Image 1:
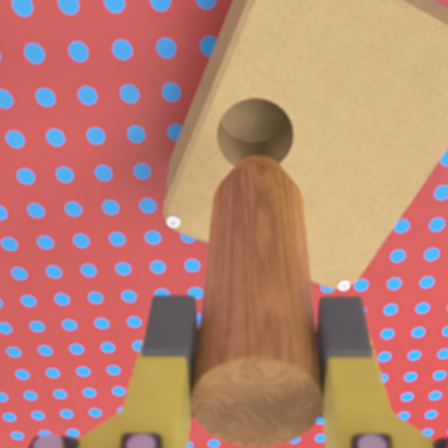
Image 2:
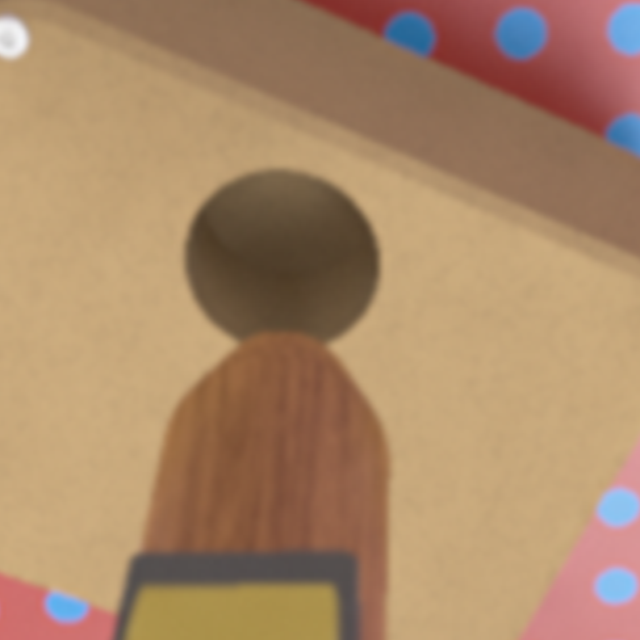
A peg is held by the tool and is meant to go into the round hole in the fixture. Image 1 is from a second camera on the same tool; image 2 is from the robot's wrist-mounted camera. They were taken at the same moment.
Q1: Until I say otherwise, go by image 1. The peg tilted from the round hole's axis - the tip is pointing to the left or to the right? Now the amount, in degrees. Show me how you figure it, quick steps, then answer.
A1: Tip at [258, 181]
50 mm back along its center line: [257, 277]
If it were straight, that would be at [265, 277]
The difference has a component of 7.9 px to the left
At about 4.01 px/mm, that's 7.9 / 4.01 = 2.0 mm
Its tail end leans asin(2.0 / 50) = 2° that way, so its tip points to the right
Answer: Right, 2°

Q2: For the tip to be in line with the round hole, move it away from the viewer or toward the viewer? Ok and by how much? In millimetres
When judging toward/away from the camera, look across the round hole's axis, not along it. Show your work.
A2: Image 1: tip at [258, 181], round hole at [255, 136]
Image 2: tip at [283, 397], round hole at [282, 264]
Let g be the gap along the axis, d the offset away from image 1's camera, and s the offset to the right in image 1
s ≈ -0.3 mm
In image 1 it looks 13.2 mm out along the axis: 0.4 g + 0.91 d = 13.2
In image 2 it looks 2.0 mm across the axis (right is positive): -0.97 d + 0.22 s = 2.0
Solving: g = 37.8 mm, d = -2.1 mm
Answer: Away, 2.1 mm
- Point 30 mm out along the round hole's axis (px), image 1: [258, 176]
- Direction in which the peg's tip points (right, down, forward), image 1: [-0.01, -0.67, 0.74]
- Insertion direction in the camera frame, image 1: [-0.05, -0.67, 0.74]
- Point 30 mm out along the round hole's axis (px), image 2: [270, 371]
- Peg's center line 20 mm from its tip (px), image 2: [274, 479]
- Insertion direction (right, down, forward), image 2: [0.00, -0.63, 0.78]
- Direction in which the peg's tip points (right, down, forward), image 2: [0.00, -0.60, 0.80]
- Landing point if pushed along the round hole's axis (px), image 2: [297, 261]
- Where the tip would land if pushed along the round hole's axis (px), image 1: [254, 131]
